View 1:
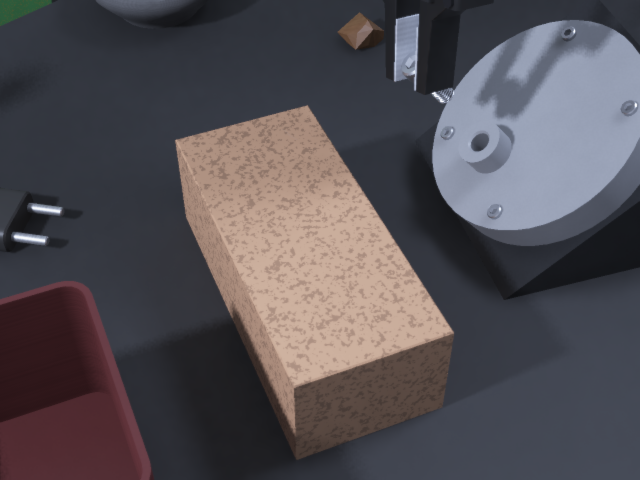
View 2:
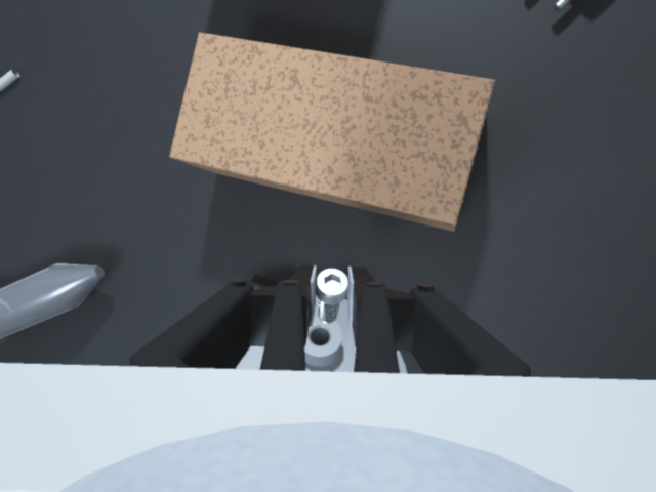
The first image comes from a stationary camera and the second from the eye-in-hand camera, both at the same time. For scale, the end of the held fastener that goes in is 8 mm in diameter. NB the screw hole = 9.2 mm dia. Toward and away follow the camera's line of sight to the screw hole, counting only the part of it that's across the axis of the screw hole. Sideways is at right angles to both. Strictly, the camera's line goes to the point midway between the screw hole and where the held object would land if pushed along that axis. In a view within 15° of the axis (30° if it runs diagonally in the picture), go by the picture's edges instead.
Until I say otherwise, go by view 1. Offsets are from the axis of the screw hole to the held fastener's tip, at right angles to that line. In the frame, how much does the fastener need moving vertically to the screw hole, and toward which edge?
4.7 mm, toward the bottom edge

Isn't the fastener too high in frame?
Yes

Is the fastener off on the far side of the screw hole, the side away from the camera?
Yes

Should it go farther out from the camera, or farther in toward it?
Farther in toward the camera, 4.3 mm.

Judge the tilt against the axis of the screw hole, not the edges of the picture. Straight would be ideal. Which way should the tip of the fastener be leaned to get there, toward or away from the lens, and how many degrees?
Away from the lens, 3°

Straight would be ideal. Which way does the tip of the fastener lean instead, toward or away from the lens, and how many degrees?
Toward the lens, 3°

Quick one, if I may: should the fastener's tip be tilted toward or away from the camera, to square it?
Away
